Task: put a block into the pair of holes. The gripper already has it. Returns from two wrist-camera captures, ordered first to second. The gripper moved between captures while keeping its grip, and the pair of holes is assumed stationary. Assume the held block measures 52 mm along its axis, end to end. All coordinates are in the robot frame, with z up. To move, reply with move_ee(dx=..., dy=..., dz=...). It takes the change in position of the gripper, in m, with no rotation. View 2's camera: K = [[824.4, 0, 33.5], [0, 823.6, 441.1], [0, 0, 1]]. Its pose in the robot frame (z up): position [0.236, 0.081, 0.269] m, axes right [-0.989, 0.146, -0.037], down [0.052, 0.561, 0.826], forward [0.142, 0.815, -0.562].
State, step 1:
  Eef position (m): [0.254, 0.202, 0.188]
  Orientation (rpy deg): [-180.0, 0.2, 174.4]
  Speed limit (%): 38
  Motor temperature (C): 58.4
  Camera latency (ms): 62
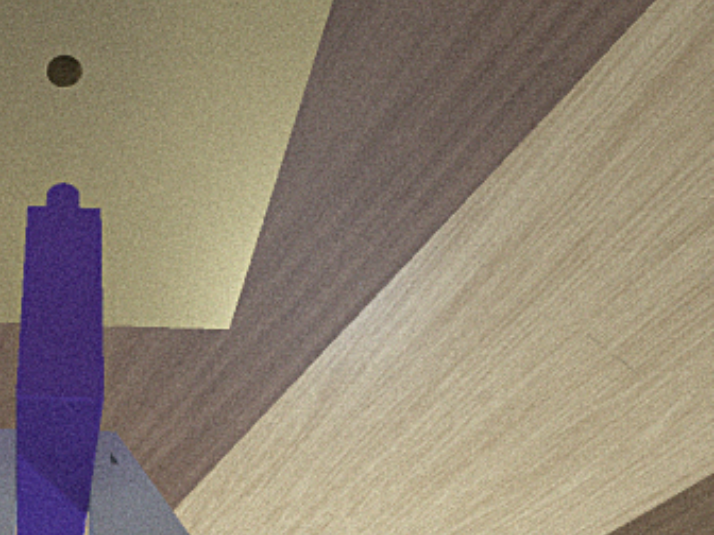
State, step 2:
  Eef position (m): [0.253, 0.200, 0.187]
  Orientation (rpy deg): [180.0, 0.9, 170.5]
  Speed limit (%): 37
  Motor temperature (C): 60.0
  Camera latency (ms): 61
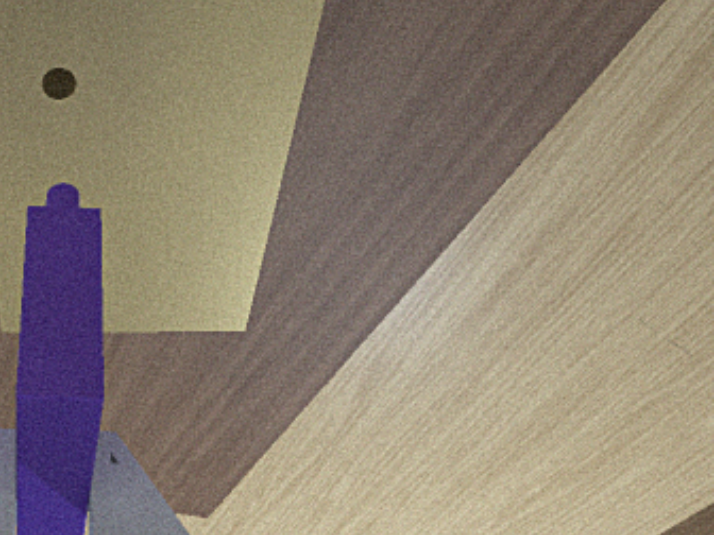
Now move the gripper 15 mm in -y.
move_ee(dx=0.000, dy=-0.015, dz=0.000)
